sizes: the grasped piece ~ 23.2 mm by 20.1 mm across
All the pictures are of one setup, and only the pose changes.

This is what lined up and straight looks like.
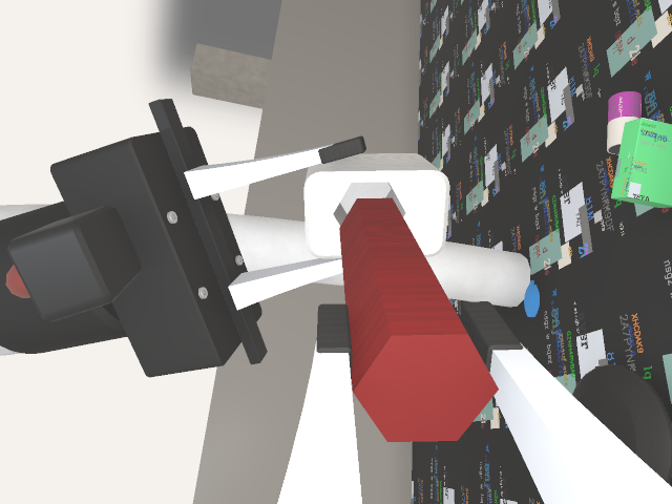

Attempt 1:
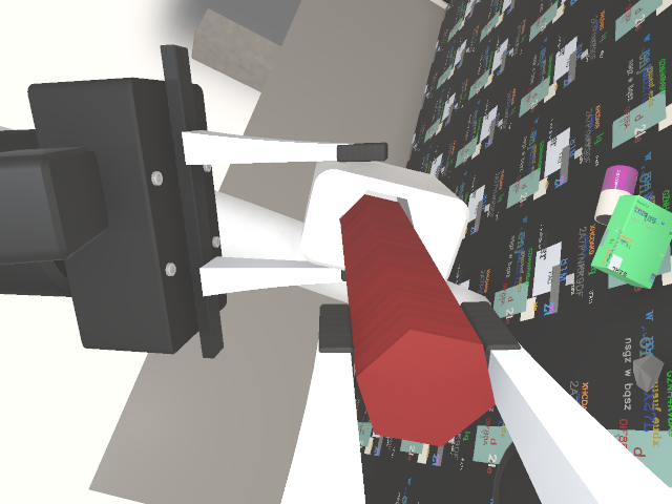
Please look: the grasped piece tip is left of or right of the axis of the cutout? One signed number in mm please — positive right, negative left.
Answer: -1
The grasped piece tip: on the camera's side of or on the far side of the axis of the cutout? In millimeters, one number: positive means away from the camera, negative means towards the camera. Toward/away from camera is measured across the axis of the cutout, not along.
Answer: -1
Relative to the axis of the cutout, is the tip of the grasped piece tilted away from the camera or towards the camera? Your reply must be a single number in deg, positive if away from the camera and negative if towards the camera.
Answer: 0
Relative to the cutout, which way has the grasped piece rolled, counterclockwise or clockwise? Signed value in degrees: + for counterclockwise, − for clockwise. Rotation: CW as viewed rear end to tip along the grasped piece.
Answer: 0
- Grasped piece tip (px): (373, 226)
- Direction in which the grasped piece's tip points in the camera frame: [-0.02, -0.35, 0.94]

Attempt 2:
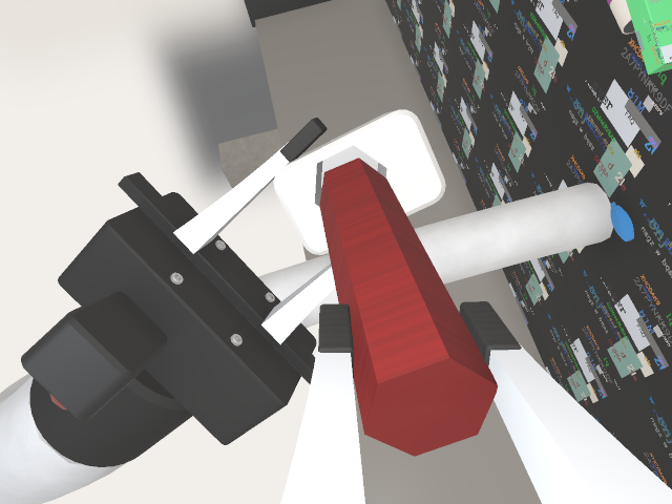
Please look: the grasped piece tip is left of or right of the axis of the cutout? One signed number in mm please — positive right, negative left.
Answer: 1
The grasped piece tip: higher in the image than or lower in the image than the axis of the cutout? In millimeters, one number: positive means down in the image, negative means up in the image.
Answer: 1
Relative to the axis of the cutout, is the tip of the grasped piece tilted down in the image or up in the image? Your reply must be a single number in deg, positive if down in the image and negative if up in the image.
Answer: -15
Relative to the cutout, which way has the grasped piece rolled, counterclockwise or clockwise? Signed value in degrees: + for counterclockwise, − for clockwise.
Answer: -4
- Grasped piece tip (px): (352, 192)
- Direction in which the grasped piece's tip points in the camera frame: [-0.11, -0.52, 0.85]

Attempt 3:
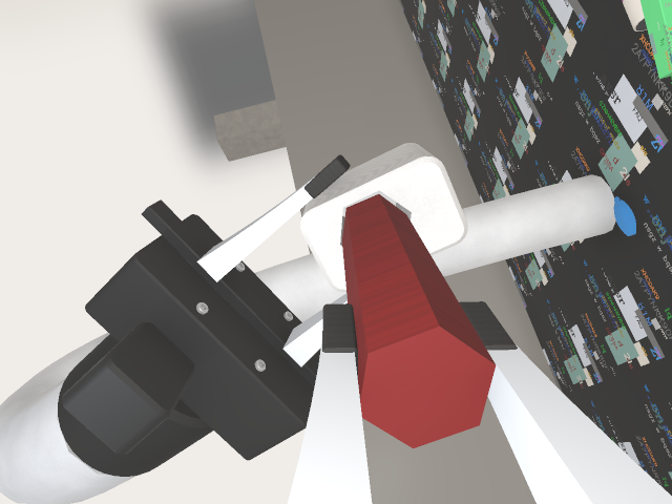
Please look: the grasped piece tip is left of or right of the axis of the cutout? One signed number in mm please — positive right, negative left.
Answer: 0
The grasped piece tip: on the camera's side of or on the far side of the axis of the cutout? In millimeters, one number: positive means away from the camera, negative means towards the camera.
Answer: -2
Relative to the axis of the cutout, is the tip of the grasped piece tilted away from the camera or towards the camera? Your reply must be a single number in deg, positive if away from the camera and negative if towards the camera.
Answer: -1
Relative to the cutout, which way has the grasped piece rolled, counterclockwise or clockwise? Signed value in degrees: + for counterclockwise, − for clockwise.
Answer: -2
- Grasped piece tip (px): (373, 227)
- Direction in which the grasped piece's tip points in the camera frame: [-0.01, -0.35, 0.94]

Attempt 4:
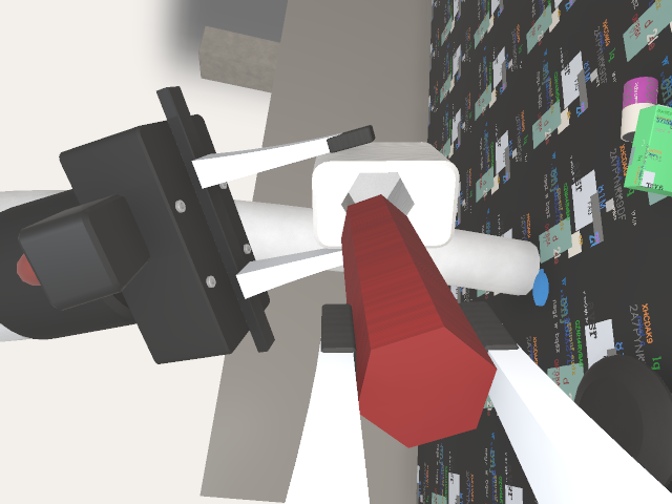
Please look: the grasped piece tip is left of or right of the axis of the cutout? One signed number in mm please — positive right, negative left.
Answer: -3
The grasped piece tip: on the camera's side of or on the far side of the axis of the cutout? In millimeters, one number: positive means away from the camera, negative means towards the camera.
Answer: 2
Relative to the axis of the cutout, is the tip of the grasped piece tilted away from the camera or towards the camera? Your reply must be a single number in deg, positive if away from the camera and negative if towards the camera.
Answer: 1
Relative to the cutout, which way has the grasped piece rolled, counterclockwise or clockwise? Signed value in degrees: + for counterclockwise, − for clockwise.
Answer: 19
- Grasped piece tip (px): (373, 227)
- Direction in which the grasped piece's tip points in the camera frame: [-0.01, -0.35, 0.94]

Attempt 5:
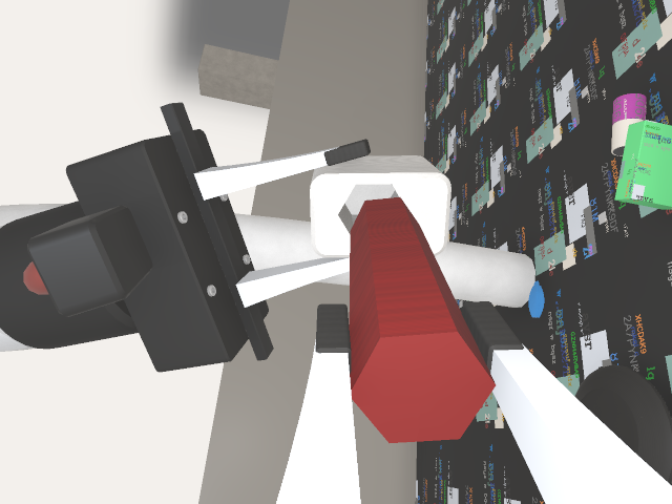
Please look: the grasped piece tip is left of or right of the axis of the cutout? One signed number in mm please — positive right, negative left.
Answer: 2
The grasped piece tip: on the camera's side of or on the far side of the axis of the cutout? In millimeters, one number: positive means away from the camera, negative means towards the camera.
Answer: -1
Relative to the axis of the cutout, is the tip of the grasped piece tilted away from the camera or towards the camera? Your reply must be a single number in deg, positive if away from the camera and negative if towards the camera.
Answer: 1
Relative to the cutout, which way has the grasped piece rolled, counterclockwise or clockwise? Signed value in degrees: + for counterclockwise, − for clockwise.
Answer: 5
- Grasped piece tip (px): (384, 228)
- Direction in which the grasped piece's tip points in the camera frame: [0.03, -0.35, 0.94]

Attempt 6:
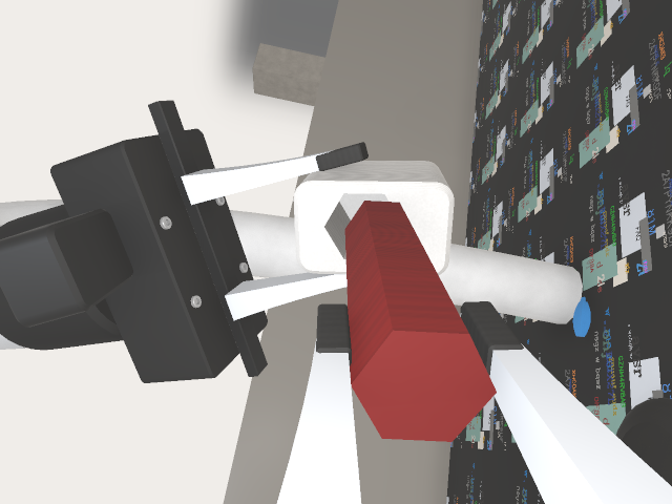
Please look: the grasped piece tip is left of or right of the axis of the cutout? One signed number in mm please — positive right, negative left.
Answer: 5
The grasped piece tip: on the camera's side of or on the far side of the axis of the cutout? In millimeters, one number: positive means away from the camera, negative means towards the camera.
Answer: 0
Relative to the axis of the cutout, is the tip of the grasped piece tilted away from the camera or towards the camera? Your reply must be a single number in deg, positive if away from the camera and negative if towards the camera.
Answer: 2
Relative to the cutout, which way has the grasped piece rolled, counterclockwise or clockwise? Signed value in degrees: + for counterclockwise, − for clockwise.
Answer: -3
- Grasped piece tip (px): (379, 230)
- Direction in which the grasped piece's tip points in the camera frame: [0.01, -0.33, 0.94]
